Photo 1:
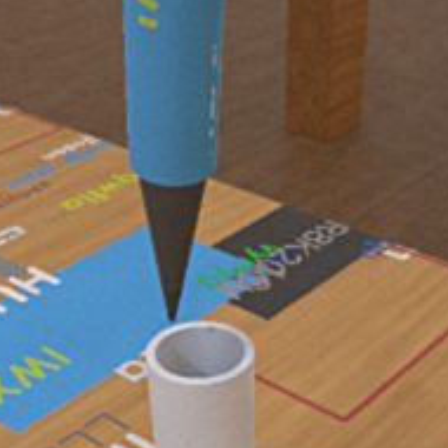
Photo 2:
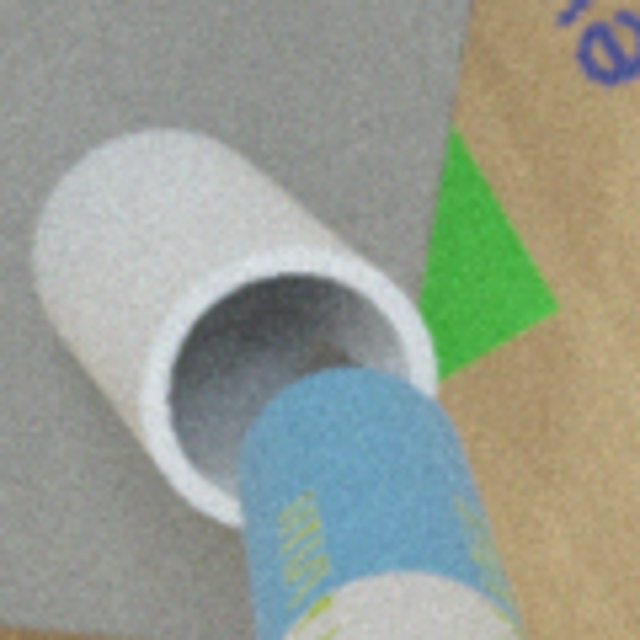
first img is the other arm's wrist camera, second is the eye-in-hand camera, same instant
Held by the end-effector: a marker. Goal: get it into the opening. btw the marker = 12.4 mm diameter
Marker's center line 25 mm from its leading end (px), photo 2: (346, 454)
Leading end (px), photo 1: (171, 319)
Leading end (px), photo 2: (321, 348)
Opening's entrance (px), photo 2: (288, 391)
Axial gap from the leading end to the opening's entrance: 7.3 mm
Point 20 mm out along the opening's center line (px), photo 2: (358, 465)
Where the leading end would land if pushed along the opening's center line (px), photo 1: (174, 355)
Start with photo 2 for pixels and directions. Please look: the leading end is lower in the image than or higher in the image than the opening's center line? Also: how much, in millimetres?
4.4 mm higher
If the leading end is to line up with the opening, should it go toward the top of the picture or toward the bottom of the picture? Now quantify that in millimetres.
4.4 mm down
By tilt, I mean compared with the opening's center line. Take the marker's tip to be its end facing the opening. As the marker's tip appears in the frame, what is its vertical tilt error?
Tip tilted up
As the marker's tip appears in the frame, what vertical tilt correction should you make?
Tip tilted down
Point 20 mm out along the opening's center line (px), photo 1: (194, 247)
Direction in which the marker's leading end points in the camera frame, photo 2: [0.18, -0.30, 0.94]
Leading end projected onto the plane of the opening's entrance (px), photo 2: (296, 324)
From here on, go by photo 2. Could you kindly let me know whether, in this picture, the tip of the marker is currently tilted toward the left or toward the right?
The tip is tilted toward the right.
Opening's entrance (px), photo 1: (200, 351)
